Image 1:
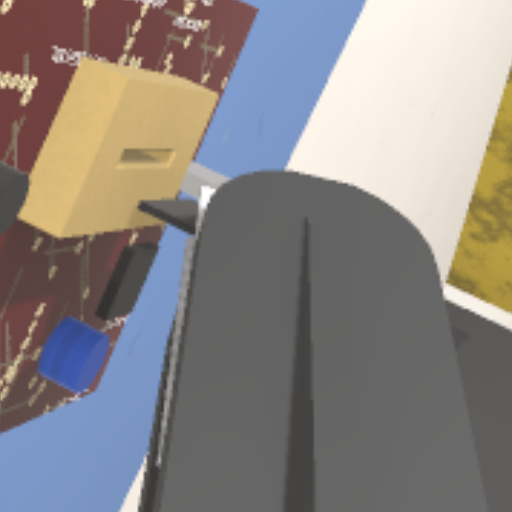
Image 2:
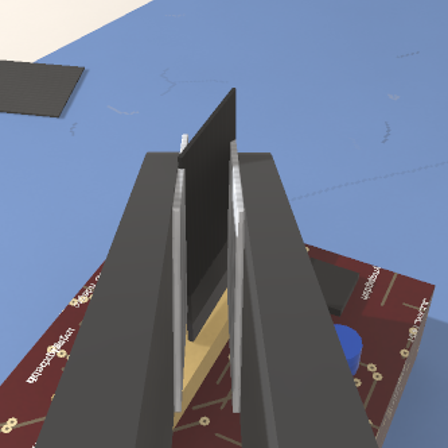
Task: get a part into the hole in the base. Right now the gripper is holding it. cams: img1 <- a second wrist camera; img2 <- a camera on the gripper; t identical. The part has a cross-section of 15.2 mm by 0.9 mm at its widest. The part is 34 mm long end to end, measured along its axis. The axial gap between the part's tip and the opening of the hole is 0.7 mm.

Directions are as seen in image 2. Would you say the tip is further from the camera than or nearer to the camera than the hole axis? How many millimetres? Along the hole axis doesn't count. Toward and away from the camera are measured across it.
Further, 6.0 mm
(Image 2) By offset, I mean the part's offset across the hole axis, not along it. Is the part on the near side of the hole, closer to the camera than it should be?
No
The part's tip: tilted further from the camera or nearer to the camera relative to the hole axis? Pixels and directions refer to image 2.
Further
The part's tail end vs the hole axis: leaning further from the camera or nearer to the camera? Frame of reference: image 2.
Nearer
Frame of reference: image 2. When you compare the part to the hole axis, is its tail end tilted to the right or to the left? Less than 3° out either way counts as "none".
none
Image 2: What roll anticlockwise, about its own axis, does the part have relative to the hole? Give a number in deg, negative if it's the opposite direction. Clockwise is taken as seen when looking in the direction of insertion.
0
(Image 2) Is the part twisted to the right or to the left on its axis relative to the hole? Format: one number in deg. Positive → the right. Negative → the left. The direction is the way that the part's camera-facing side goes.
0
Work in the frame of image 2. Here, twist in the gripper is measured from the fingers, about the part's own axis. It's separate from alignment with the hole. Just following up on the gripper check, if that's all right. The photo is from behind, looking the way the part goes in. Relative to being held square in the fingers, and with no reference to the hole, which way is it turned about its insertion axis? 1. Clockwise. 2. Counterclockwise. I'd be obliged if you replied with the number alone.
1
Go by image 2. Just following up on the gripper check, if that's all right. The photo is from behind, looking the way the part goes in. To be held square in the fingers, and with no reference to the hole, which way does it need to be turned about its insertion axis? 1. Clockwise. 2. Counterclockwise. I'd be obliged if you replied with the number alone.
2
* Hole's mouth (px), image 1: (148, 158)
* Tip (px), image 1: (164, 203)
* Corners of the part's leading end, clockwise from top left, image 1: (140, 200), (190, 198), (187, 205), (136, 208)
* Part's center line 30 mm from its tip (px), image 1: (421, 327)
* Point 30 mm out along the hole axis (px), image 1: (422, 286)
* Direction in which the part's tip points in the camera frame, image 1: [-0.88, -0.35, 0.31]
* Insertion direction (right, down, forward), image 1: [-0.89, -0.35, 0.27]
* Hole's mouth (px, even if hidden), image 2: (154, 340)
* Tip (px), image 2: (213, 304)
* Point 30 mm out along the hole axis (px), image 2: (142, 178)
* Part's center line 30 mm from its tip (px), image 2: (209, 147)
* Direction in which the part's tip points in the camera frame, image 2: [0.03, 0.71, 0.70]
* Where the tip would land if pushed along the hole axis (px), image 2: (213, 307)
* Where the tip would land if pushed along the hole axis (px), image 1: (159, 200)
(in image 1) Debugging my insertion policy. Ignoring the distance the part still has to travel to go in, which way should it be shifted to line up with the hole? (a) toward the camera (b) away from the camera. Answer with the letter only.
a
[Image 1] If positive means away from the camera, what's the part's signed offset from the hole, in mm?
+10.1 mm
